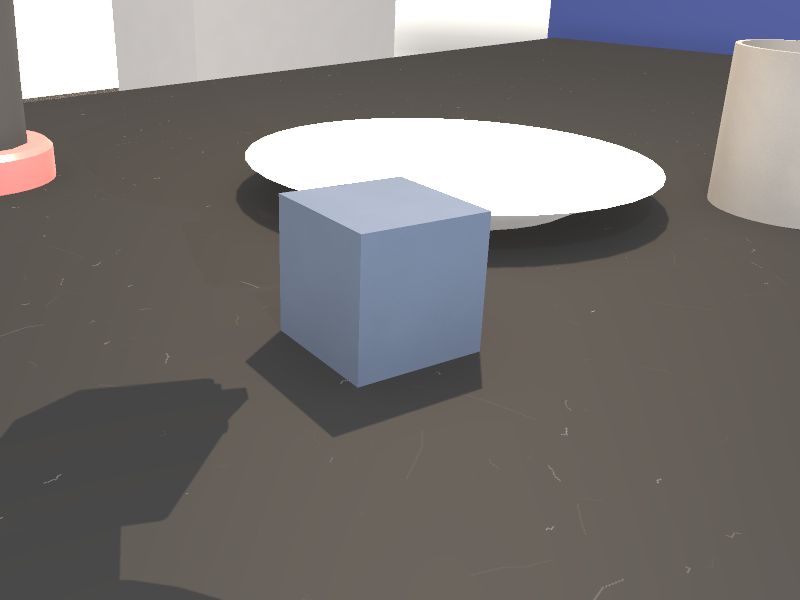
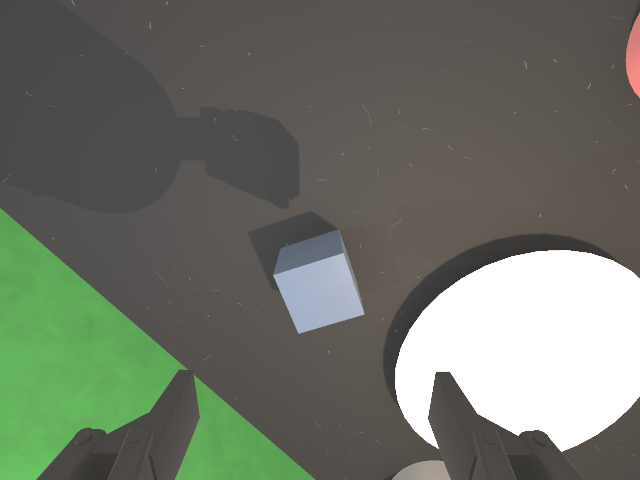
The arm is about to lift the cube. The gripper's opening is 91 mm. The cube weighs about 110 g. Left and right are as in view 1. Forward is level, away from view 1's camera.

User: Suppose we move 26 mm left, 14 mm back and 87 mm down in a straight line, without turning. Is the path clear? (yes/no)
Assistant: yes
